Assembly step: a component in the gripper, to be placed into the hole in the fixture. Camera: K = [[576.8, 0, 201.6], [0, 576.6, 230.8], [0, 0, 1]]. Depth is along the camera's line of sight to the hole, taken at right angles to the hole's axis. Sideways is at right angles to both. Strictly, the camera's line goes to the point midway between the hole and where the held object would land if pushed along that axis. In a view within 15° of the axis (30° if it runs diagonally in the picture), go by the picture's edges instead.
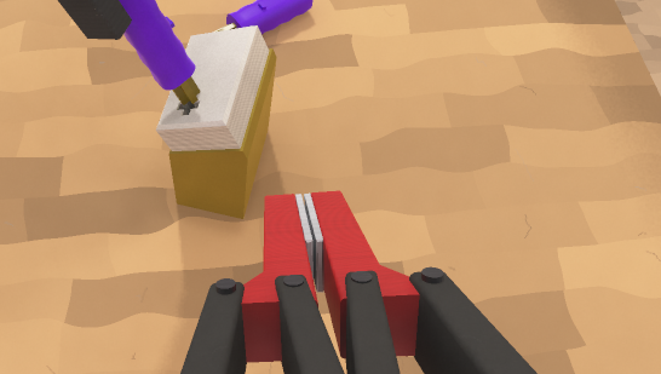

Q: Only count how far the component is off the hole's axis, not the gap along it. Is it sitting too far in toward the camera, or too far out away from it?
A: Too far out away from it
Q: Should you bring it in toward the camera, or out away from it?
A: In toward the camera
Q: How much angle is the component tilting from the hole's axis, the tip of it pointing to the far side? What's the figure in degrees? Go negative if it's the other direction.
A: 0
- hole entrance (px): (188, 105)
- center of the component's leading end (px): (190, 97)
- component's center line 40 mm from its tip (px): (141, 20)
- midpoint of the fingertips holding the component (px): (128, 0)
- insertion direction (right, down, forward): [0.42, 0.48, 0.77]
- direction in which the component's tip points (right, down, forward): [0.42, 0.48, 0.77]
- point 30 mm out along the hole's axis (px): (151, 50)
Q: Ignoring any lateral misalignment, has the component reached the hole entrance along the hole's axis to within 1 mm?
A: yes
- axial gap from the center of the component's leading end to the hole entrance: 0.2 mm
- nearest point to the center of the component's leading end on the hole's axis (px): (188, 104)
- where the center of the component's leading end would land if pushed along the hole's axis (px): (190, 97)
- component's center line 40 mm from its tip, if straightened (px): (140, 21)
